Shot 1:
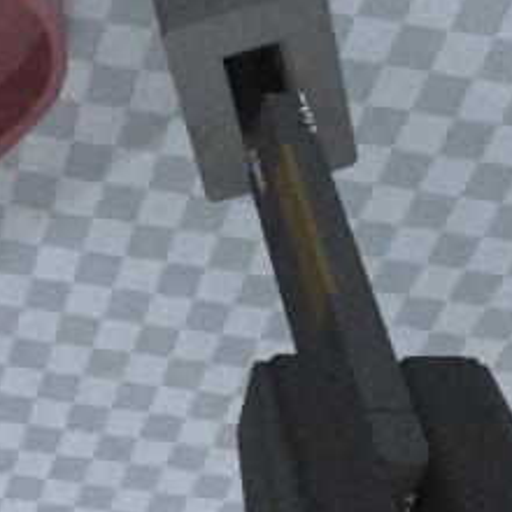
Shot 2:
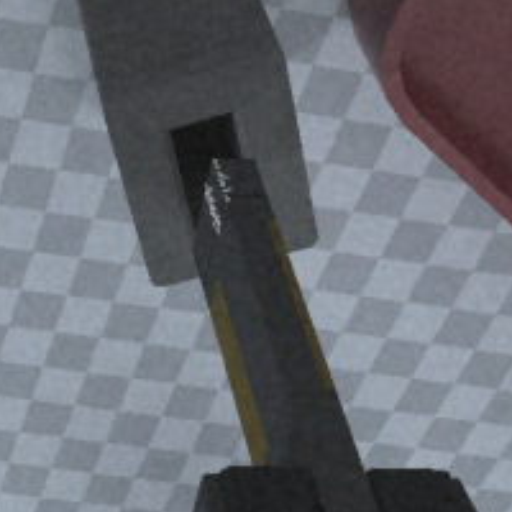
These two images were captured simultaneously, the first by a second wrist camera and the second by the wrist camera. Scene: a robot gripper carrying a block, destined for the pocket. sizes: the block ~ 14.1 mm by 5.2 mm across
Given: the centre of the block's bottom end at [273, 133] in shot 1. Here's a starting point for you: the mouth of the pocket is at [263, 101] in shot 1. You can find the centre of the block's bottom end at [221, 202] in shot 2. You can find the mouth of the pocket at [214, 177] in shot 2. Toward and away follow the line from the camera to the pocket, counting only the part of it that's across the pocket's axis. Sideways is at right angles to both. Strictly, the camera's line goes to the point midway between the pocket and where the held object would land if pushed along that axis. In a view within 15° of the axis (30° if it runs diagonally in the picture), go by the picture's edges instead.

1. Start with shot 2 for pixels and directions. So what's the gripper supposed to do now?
Turn the block 21 degrees anticlockwise, as seen from its rear end. Then slide it straight in.
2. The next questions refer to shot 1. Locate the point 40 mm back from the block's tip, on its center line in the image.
[333, 322]
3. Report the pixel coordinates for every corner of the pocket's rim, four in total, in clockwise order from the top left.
[223, 61], [280, 44], [301, 139], [246, 154]
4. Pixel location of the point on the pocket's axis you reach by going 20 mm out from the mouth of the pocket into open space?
[289, 184]
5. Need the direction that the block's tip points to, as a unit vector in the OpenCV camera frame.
[0.02, -0.66, 0.75]
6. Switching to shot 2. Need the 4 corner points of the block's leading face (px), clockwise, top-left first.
[215, 160], [246, 160], [226, 242], [197, 241]
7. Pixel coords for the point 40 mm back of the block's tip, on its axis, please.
[290, 420]
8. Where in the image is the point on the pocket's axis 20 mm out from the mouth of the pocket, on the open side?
[244, 272]
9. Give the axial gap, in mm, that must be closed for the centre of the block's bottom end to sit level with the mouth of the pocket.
6.7 mm
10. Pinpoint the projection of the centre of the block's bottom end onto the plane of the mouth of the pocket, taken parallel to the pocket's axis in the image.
[211, 171]
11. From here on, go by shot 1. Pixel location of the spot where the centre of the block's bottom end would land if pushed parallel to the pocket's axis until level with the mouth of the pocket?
[265, 106]
